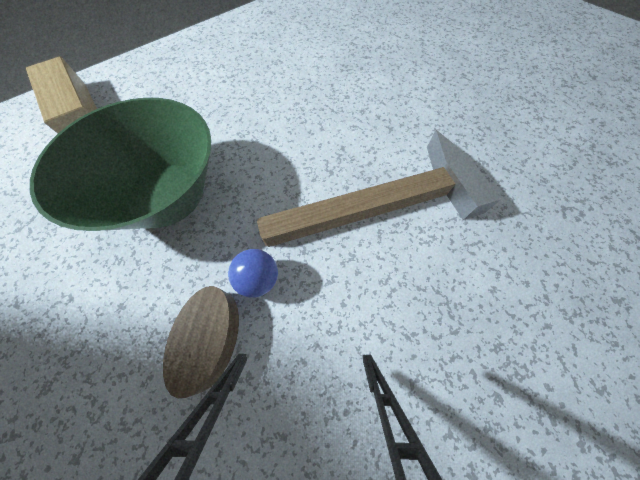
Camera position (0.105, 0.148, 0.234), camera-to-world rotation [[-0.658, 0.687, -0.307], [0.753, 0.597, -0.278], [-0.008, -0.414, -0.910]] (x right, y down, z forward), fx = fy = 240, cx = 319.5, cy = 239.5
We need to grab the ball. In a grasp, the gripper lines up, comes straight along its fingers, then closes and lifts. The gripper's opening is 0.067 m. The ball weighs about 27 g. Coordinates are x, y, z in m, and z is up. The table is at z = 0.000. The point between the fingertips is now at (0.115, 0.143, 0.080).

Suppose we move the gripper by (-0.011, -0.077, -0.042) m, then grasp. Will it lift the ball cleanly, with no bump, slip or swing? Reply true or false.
false

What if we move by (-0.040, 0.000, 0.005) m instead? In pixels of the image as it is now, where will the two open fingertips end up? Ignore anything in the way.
(294, 301) and (404, 302)

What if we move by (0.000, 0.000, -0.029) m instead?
(258, 355) and (356, 356)

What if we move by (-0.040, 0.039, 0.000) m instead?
(343, 348) and (458, 349)

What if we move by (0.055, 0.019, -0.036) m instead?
(217, 452) and (325, 453)

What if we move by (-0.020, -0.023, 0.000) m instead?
(246, 304) and (352, 304)

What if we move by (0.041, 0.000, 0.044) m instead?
(125, 456) and (312, 458)

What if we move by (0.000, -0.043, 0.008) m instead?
(194, 304) and (306, 304)
